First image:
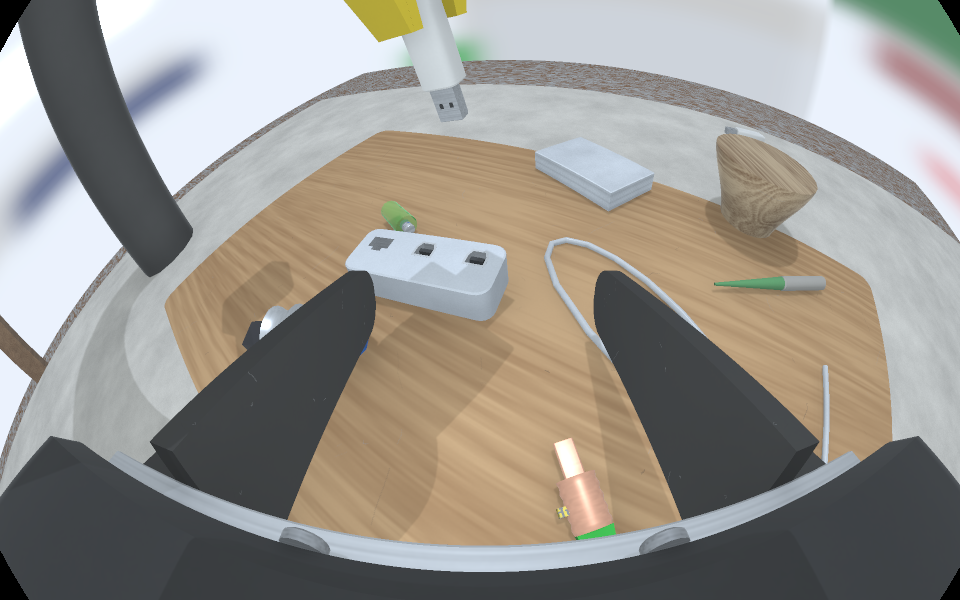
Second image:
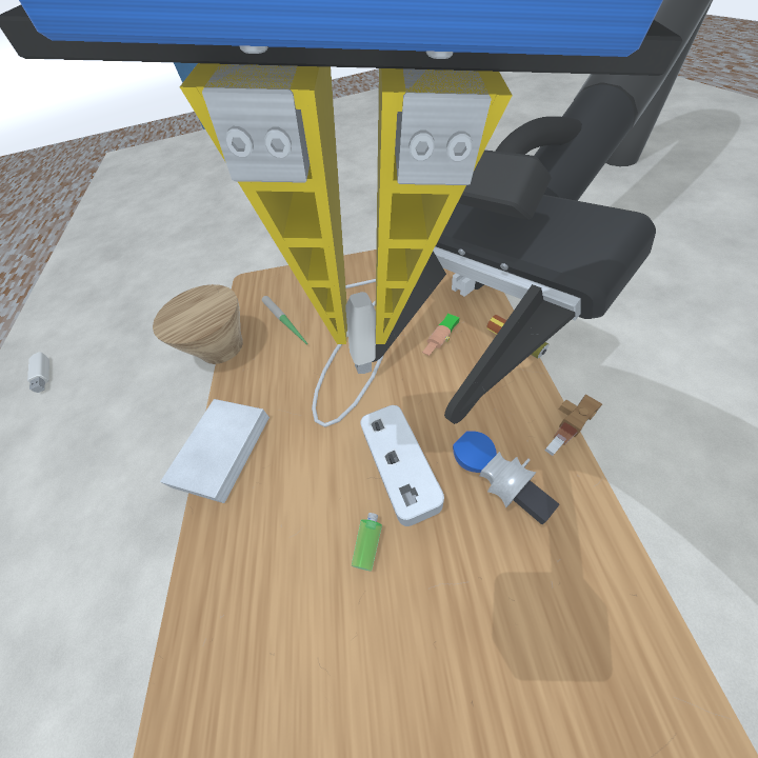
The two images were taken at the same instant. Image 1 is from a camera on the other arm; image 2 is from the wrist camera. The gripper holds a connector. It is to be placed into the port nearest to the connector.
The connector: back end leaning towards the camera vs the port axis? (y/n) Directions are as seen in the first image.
yes
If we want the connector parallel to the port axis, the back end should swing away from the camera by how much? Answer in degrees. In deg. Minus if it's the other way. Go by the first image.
+2
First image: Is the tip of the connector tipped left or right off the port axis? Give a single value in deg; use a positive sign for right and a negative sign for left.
+8
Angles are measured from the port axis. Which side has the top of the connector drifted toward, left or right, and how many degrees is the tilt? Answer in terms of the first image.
Left, 8°
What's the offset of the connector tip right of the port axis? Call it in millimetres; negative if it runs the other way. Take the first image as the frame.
+1
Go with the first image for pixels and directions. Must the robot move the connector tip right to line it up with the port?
no
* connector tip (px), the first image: (456, 116)
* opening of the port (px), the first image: (476, 257)
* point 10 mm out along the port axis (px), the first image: (473, 240)
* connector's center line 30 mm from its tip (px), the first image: (426, 32)
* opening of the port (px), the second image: (377, 425)
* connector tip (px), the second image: (362, 367)
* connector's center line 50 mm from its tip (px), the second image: (360, 300)
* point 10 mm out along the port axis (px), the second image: (375, 418)
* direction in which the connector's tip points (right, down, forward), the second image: [-0.02, 0.52, 0.85]
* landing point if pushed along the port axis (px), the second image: (376, 423)
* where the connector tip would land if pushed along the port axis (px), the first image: (479, 258)
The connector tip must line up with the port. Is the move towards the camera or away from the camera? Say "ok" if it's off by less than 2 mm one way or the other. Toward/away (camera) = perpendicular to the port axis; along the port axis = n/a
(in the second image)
ok
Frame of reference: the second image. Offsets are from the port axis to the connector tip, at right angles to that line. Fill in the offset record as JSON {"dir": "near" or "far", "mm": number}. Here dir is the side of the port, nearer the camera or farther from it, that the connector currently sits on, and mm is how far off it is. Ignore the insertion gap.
{"dir": "far", "mm": 1}
